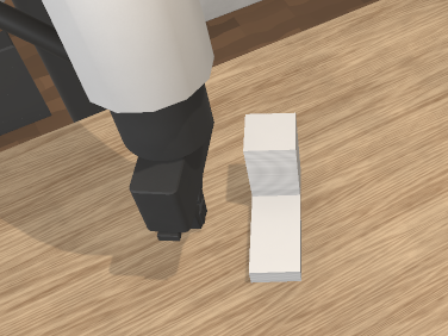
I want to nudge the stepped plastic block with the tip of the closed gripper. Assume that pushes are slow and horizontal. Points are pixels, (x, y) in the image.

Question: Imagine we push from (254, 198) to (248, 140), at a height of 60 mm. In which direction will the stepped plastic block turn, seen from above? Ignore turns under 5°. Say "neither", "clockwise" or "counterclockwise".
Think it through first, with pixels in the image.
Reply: In the image, it goes mostly up.
The center of mass is at (274, 183). Projected to the push's height, it's at (270, 151).
The push's line passes left of the center of mass.
Pushing up, left of the center of mass, turns it clockwise.
Answer: clockwise
